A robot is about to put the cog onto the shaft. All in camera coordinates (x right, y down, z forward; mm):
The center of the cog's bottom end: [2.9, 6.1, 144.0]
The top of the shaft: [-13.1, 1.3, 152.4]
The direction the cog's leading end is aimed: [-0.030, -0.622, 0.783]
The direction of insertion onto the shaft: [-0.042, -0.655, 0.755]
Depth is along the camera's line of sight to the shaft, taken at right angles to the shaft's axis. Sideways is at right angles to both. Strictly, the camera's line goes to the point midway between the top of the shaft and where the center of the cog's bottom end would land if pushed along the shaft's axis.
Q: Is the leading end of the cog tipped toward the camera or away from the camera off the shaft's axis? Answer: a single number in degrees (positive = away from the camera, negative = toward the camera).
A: 2

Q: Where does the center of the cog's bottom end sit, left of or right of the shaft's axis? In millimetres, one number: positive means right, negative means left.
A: 15.7

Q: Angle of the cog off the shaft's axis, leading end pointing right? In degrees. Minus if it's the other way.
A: 1

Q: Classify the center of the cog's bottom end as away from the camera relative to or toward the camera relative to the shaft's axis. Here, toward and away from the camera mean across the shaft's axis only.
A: toward
